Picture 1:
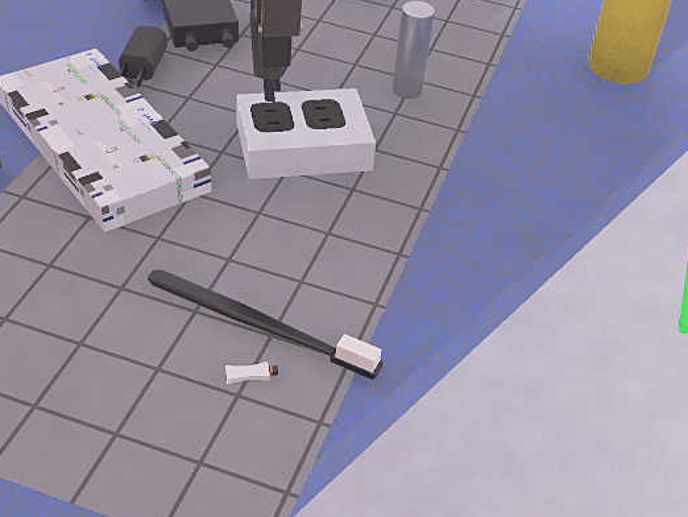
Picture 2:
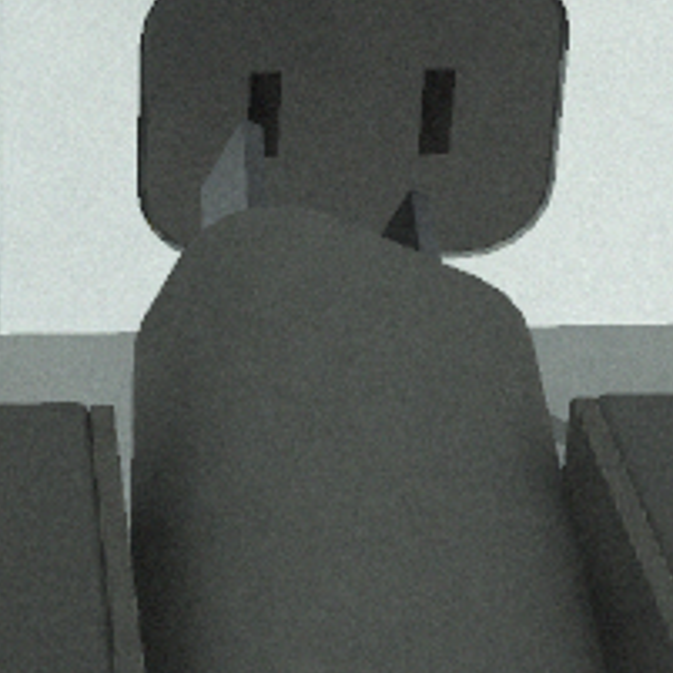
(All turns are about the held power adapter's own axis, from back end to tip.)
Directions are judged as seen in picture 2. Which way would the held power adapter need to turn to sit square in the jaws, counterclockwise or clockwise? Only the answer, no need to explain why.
Counterclockwise

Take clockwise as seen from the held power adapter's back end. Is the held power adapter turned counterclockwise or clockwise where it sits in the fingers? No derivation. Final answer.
Clockwise

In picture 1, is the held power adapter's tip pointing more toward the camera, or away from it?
Away

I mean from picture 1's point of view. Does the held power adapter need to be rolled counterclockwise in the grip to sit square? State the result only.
Yes
